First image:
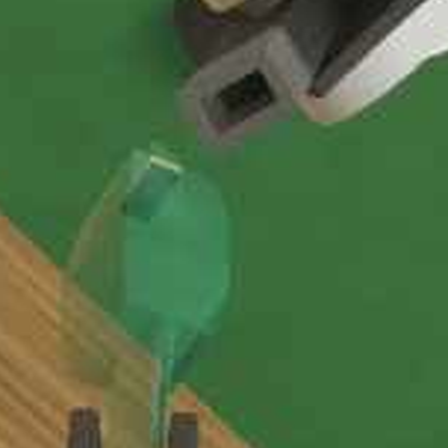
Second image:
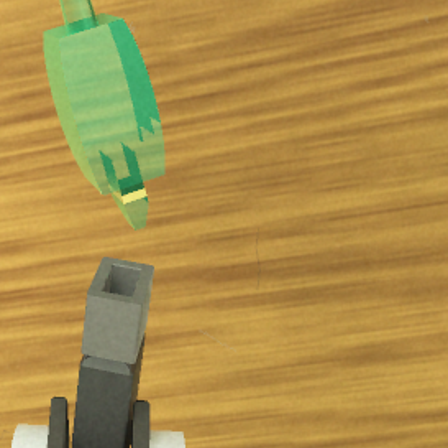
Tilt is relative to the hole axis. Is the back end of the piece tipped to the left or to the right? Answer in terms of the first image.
right

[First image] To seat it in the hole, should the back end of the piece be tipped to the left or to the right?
left

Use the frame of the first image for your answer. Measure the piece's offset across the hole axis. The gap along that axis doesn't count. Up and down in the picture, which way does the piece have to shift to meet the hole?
Up

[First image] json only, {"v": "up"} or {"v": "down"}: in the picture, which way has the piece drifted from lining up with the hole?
{"v": "down"}

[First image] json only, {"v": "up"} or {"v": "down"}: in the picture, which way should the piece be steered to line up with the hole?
{"v": "up"}

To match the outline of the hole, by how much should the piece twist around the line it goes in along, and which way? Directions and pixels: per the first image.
Clockwise, 26°.

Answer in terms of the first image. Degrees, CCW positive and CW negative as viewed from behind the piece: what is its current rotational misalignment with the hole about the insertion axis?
26°

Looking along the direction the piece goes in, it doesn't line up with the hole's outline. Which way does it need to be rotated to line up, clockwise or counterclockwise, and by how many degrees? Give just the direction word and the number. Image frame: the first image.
clockwise 26

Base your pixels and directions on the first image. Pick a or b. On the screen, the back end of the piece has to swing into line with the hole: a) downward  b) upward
b

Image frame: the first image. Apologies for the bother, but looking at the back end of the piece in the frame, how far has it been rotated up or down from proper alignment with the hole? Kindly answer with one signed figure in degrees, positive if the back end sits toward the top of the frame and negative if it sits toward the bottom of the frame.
-18°

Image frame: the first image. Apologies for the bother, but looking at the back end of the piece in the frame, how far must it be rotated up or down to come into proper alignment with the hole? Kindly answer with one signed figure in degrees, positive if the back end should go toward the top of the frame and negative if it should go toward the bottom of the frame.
+18°

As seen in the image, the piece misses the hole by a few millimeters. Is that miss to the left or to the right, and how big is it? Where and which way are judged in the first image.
To the left, 6.7 mm

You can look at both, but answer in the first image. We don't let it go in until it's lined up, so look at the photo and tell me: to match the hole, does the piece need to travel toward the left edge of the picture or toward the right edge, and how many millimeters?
Toward the right edge, 6.7 mm

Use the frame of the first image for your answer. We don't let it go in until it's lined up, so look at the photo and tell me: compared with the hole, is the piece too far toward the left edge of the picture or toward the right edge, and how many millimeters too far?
Toward the left edge, 6.7 mm
